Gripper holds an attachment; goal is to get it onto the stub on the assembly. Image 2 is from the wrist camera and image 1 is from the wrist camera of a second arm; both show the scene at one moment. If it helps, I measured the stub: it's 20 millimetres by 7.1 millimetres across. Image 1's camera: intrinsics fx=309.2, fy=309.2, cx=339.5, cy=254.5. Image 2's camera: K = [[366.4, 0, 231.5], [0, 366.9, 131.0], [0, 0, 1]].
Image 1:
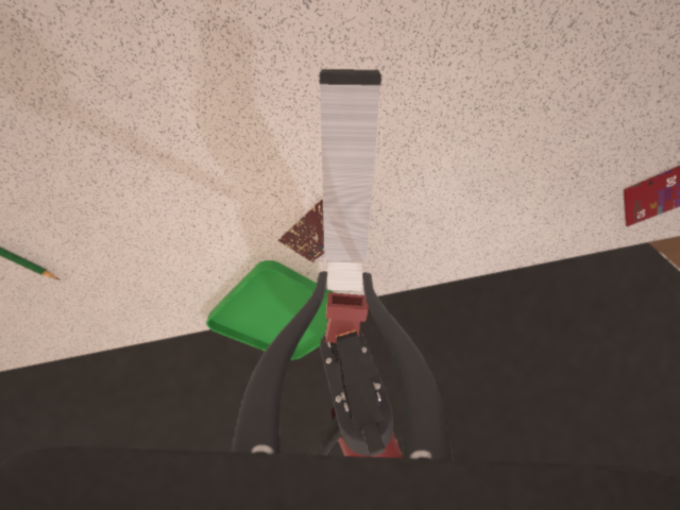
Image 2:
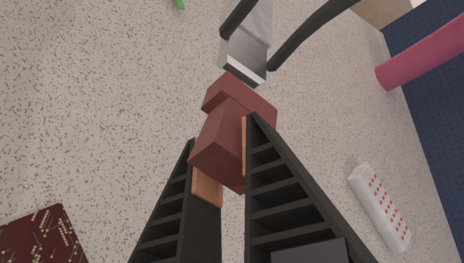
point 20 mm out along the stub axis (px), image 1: (344, 310)
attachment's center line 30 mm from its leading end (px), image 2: (230, 159)
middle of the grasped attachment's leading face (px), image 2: (242, 99)
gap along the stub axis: 11.4 mm
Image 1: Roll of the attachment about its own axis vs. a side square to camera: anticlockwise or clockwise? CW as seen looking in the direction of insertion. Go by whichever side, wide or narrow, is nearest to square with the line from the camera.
clockwise
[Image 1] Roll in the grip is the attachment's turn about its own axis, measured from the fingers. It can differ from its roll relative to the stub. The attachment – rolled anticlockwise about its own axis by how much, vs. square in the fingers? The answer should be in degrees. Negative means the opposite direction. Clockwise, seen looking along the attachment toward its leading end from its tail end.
15
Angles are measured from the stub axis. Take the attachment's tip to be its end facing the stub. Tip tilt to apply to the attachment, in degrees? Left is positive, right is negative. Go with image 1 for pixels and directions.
+5°
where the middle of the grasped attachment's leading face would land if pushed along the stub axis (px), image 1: (348, 287)
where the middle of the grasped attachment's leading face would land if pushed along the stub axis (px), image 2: (244, 79)
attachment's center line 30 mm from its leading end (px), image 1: (342, 330)
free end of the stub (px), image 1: (344, 288)
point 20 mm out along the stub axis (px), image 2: (237, 112)
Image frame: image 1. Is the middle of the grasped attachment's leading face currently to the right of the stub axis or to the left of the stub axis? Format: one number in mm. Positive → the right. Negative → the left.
2.2
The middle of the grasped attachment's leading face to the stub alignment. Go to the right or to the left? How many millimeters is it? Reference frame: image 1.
left, 2.2 mm
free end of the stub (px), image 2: (241, 76)
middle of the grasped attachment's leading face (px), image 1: (347, 300)
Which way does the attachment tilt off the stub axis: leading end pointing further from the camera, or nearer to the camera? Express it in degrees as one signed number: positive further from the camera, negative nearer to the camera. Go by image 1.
0
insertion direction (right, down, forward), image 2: [0.09, -0.75, 0.66]
